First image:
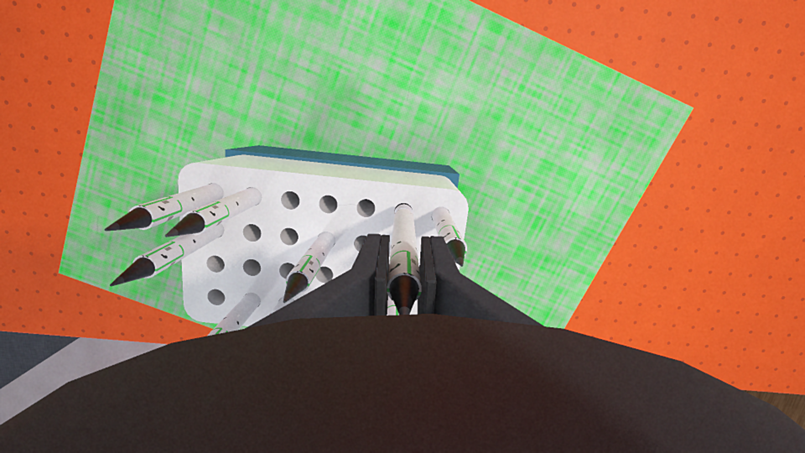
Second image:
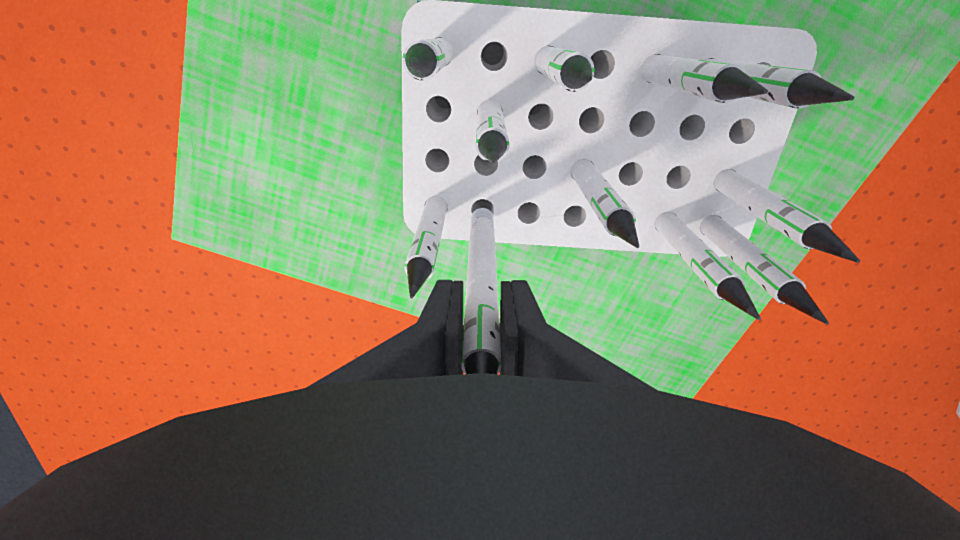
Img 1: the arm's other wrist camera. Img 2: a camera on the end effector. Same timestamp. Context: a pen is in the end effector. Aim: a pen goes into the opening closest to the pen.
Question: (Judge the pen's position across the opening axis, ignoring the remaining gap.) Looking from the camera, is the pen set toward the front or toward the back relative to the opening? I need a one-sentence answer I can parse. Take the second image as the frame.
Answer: It is set toward the back.
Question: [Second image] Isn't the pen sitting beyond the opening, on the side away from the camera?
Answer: Yes
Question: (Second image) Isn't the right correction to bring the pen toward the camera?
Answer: Yes
